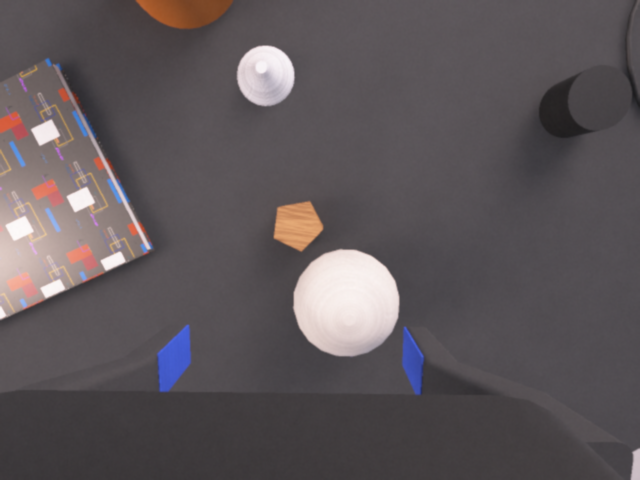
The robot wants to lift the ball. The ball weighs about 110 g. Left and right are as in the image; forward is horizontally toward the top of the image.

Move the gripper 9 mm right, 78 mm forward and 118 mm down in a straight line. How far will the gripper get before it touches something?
All the way
